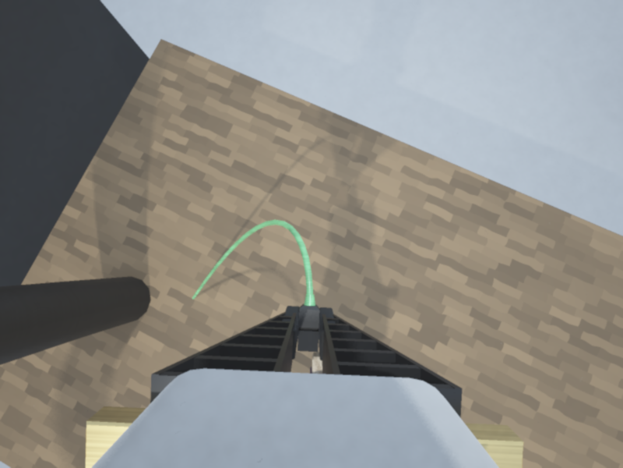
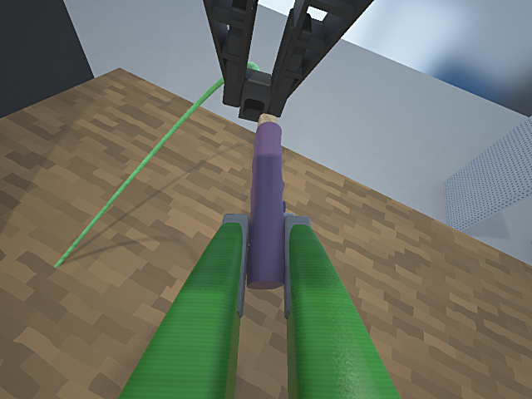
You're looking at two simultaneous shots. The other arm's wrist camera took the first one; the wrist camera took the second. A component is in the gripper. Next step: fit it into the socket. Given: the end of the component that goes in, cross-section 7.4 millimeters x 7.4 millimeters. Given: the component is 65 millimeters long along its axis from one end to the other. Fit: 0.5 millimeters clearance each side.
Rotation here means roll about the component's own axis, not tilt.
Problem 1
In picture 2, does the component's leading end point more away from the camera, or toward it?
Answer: away
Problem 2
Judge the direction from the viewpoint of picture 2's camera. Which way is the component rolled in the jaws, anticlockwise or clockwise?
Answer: clockwise
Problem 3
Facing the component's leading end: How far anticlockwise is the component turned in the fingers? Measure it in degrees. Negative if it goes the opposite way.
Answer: 14.0
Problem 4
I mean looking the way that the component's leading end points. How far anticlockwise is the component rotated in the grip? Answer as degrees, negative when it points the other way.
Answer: -14.0
